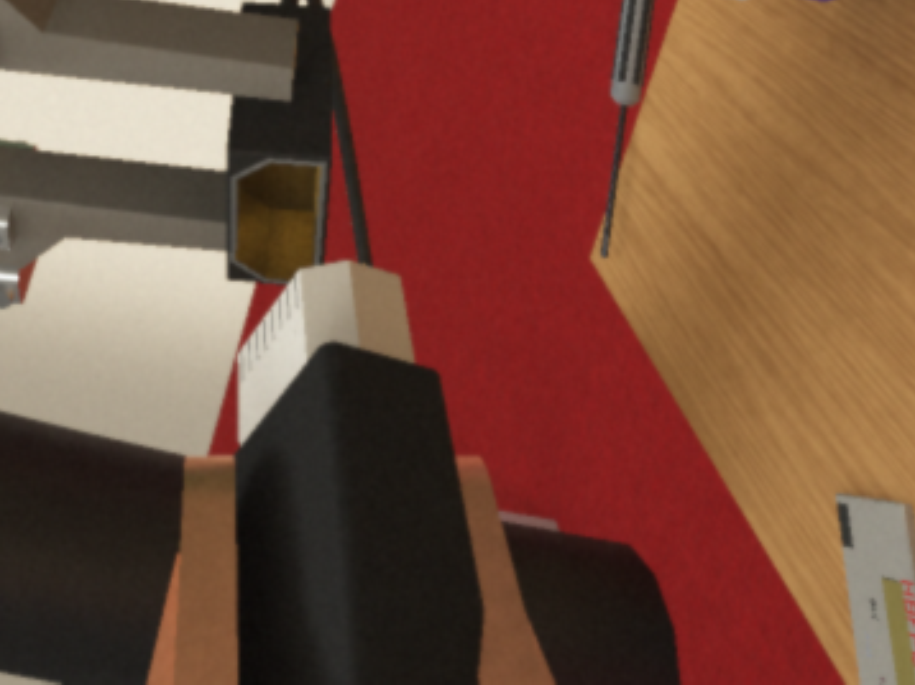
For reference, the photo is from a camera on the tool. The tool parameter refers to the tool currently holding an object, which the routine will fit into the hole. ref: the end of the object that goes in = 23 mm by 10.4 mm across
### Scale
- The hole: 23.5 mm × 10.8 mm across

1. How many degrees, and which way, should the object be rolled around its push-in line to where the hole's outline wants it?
24° counterclockwise.

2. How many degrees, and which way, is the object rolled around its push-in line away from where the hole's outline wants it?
24° clockwise.

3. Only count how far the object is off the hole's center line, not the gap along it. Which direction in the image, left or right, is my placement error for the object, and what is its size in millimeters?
Right, 4.4 mm

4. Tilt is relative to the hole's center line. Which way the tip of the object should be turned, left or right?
It should be turned to the right.

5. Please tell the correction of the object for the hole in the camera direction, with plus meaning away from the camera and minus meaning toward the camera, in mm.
+10.0 mm

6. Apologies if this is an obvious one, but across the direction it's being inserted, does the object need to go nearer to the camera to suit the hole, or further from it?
further

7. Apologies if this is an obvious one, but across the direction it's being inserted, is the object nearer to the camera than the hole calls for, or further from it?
nearer
